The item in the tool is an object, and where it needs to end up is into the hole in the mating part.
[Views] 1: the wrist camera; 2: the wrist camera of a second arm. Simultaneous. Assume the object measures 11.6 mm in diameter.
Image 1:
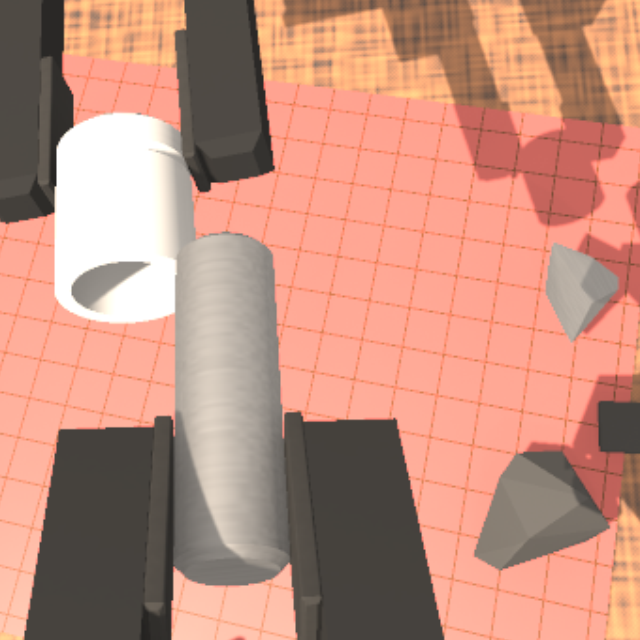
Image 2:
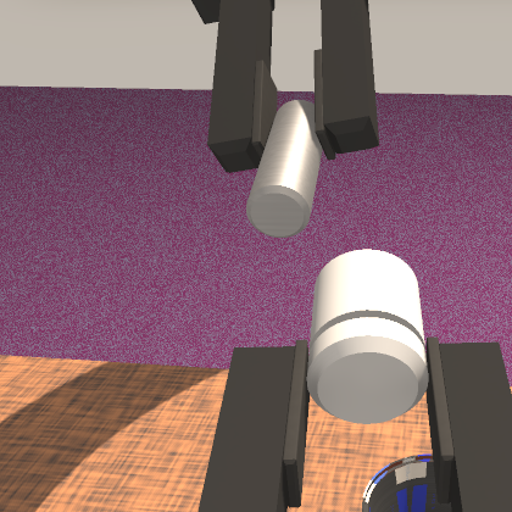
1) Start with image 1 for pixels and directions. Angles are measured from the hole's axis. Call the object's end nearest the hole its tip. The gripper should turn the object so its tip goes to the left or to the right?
So the tip goes to the left.
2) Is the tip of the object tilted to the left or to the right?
The tip is tilted to the right.
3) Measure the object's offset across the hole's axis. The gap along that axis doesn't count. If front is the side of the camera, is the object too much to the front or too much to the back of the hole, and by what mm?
Too much to the front, 16.8 mm.
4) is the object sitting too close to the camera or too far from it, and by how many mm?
too close to the camera, 16.8 mm
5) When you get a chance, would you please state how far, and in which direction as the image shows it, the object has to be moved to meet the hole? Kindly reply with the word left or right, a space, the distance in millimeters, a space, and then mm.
left 12.3 mm
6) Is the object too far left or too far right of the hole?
right
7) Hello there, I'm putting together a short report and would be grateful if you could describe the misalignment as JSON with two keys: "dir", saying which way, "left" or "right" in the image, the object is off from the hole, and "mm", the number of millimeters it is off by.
{"dir": "right", "mm": 12.3}
